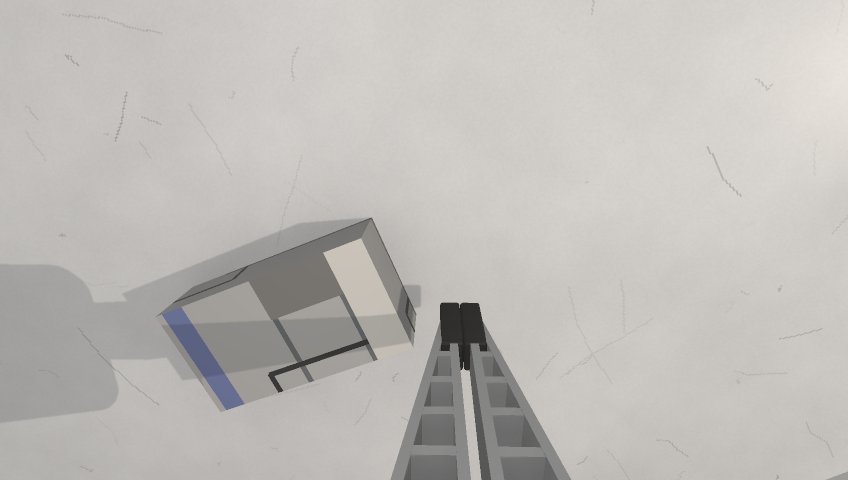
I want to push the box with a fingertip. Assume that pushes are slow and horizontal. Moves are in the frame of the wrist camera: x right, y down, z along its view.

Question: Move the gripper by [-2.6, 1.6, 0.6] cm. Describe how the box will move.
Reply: It slides, and turns clockwise by about 20° (seen from above).

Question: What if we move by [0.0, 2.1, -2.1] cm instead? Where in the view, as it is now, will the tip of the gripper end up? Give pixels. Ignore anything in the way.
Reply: [465, 406]
